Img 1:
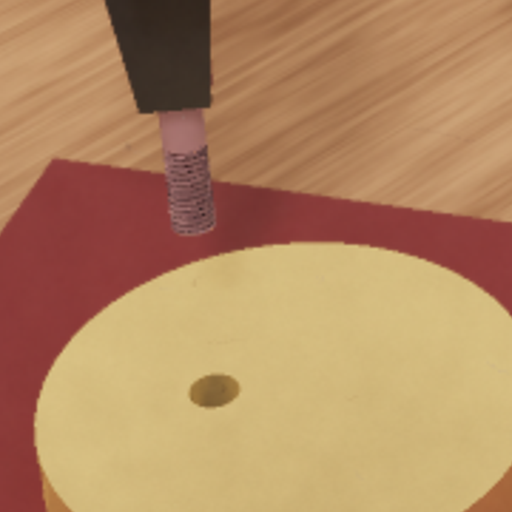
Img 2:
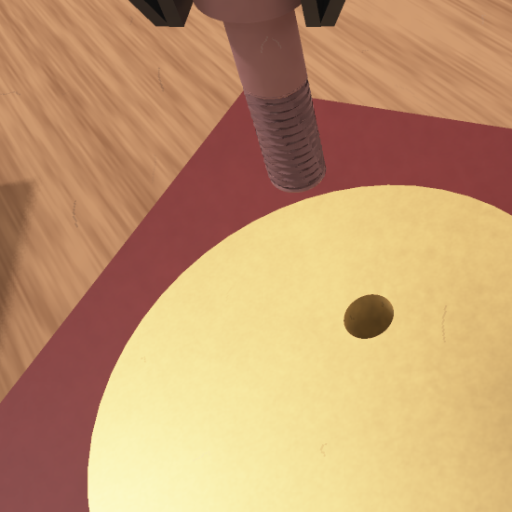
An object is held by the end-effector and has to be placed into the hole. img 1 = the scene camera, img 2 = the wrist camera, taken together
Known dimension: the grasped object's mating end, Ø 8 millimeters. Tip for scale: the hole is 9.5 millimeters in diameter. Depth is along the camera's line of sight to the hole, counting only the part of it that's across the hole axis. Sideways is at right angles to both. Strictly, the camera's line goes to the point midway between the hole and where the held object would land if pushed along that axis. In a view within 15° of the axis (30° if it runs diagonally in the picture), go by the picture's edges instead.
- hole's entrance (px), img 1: (214, 390)
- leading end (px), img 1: (194, 226)
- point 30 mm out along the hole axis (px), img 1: (199, 263)
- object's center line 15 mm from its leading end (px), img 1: (185, 150)
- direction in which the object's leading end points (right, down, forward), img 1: [0.03, 0.92, 0.40]
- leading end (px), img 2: (297, 173)
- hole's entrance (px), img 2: (368, 316)
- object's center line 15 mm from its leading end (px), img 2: (276, 86)
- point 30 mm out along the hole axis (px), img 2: (316, 212)
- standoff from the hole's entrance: 38.3 mm
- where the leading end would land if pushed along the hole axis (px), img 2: (368, 315)
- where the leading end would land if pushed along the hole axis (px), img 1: (213, 390)
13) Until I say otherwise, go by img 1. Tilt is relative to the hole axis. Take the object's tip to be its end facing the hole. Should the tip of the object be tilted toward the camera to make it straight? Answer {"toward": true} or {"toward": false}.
{"toward": false}
